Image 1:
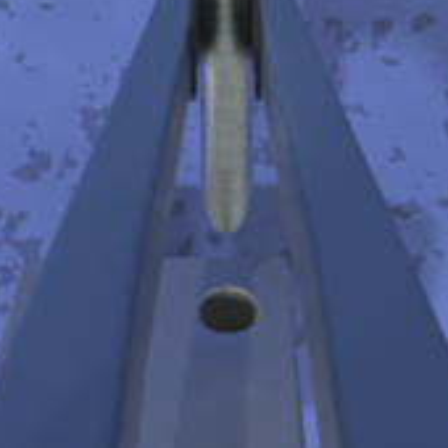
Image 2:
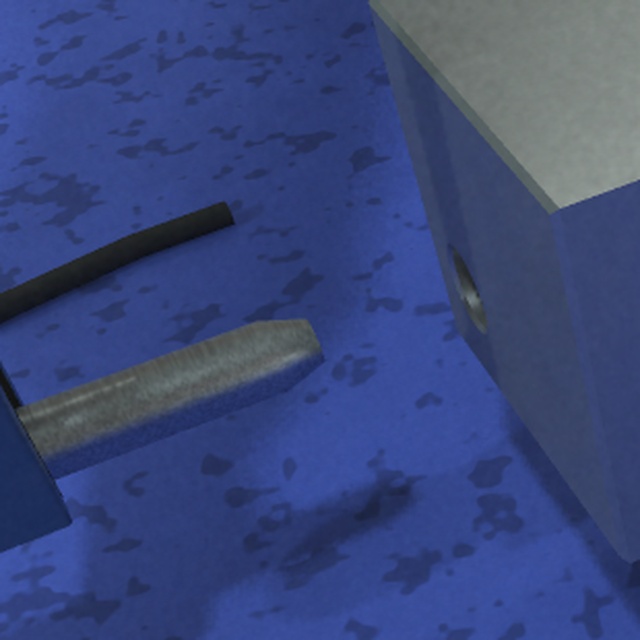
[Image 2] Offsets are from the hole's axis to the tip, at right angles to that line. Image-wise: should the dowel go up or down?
Down

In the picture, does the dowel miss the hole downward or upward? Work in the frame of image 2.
It misses upward in the picture.
